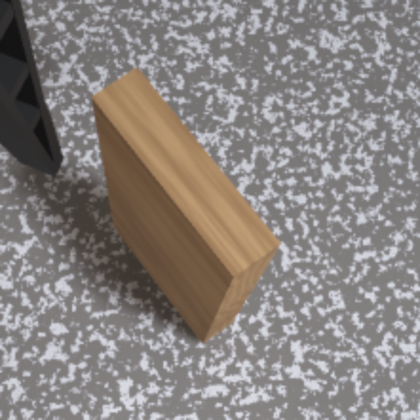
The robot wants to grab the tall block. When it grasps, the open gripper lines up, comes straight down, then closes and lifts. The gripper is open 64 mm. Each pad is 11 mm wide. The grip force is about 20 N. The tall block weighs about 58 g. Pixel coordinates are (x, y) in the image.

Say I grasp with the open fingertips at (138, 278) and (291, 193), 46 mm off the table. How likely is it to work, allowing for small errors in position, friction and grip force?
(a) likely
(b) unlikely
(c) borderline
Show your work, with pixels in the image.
Way in: clear.
The fingers overlap it by 44 mm from their tips.
Width at the pads: 22 mm
Once gripped, the pads press on it head-on.
Weight: about 58 g
Center of mass: (176, 233), 8 mm horizontally from the middle of where it's gripped
The pads can hold that.
Answer: a
